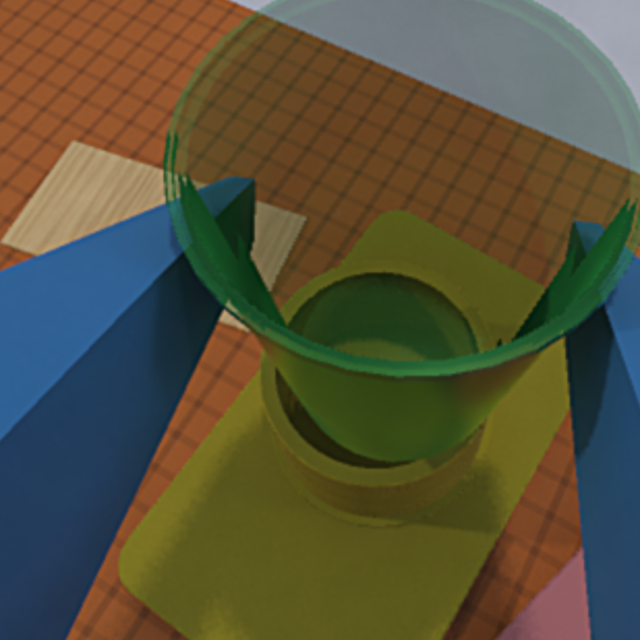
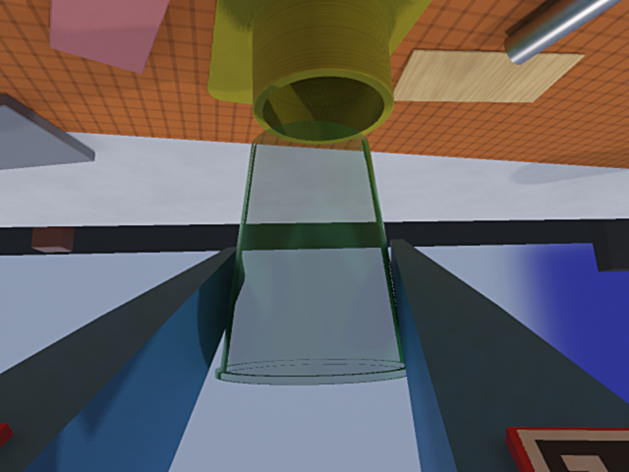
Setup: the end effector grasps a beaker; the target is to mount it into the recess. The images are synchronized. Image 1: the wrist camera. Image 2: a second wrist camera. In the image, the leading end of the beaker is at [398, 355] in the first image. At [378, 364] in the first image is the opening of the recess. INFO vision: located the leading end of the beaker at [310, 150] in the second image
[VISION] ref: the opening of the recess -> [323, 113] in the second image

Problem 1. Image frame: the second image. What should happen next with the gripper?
Shift the beaker 5.7 mm right and 3.3 mm to the far side. Then push it straight in.
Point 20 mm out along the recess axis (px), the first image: [376, 330]
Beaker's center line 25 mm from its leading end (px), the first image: [401, 307]
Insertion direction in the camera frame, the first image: [-0.01, 0.54, 0.84]
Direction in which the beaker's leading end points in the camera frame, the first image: [-0.03, 0.53, 0.85]
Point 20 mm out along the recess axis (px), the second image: [325, 160]
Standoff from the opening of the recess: 17.0 mm
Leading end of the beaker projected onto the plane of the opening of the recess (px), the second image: [308, 109]
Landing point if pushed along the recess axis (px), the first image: [398, 383]
